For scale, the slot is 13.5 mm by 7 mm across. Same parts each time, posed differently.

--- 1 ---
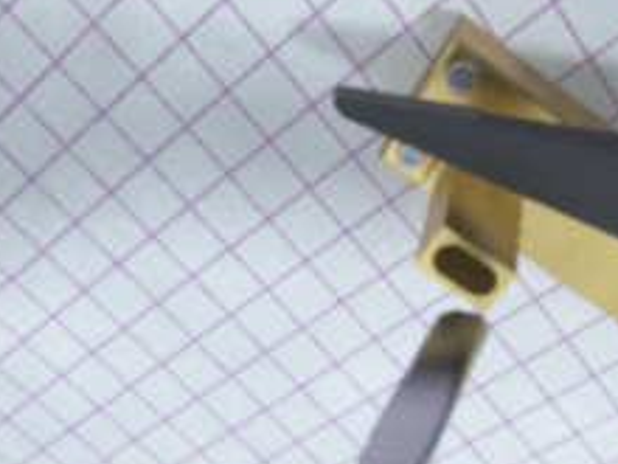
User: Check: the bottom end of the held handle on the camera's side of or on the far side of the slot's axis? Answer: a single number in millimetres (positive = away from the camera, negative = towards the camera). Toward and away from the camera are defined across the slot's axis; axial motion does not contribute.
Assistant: 3.6

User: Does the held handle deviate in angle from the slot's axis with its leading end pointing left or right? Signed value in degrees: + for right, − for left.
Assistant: 8

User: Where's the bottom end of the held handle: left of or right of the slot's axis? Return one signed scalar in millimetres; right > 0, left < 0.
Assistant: 1.7

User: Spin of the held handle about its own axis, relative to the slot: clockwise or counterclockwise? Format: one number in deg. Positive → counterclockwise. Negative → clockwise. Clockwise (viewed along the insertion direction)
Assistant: 29

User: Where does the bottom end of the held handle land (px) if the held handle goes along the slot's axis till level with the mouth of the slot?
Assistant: [471, 288]

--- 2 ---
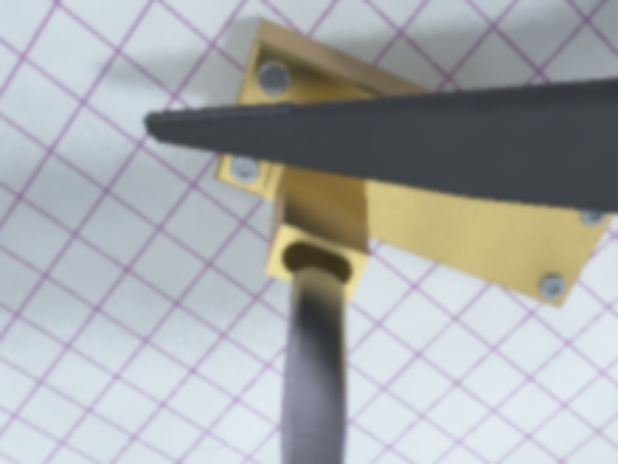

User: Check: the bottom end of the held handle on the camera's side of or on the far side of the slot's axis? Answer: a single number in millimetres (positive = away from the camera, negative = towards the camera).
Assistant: 0.2

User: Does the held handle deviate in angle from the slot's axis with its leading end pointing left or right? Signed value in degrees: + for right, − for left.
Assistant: 0

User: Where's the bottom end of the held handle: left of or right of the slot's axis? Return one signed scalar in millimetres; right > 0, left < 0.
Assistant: 0.5

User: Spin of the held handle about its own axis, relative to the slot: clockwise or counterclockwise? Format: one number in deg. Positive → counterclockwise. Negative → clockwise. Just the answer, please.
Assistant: 0

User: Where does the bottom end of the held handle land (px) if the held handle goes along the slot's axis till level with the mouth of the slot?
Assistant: [320, 266]

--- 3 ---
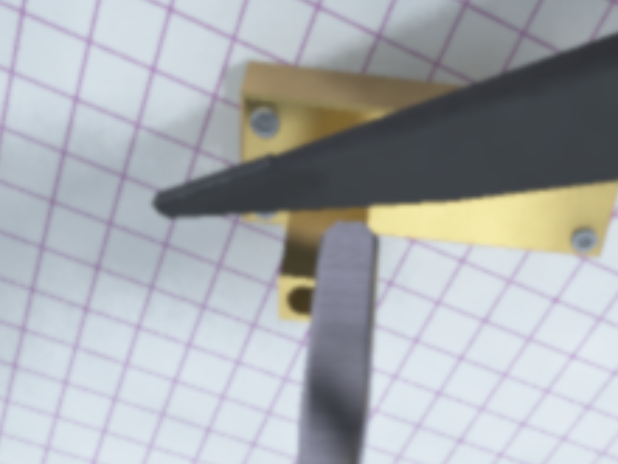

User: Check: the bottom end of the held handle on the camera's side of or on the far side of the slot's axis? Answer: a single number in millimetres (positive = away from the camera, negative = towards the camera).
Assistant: -23.8

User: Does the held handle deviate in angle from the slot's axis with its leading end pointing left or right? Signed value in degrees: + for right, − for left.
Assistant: 0

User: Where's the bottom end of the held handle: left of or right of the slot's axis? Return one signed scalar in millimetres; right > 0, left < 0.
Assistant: 4.4

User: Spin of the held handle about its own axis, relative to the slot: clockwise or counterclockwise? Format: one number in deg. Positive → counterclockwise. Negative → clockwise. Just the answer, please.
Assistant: 3

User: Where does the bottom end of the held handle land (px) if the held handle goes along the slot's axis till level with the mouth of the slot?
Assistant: [354, 195]

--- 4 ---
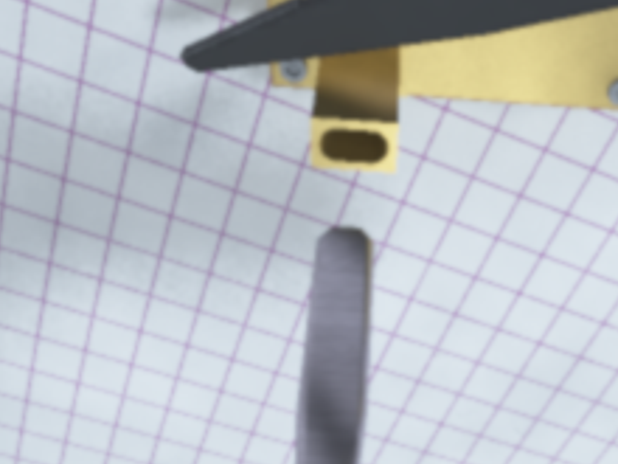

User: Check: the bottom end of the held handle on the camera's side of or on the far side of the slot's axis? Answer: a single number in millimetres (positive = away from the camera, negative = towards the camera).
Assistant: 0.0

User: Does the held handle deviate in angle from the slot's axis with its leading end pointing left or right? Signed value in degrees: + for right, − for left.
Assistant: 0

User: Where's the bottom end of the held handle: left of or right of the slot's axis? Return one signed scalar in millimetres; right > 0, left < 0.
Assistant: 0.0

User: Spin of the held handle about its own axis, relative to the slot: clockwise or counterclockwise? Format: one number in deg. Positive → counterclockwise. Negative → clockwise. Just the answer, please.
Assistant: 0

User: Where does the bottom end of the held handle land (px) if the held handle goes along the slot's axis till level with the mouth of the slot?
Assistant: [354, 146]

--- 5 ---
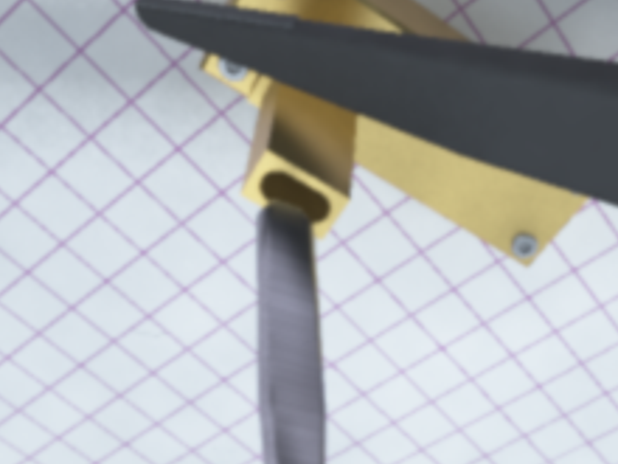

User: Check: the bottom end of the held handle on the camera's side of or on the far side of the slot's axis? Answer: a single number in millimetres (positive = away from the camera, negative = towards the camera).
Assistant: -2.0

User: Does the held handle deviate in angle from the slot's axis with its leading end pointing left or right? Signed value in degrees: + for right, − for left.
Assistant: -7

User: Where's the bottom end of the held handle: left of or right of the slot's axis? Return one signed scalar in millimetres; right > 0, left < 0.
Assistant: -1.4

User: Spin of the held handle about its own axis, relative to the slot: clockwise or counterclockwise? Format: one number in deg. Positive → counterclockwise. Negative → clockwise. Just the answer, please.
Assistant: 7

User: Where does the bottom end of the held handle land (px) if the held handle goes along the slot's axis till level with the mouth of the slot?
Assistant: [289, 185]
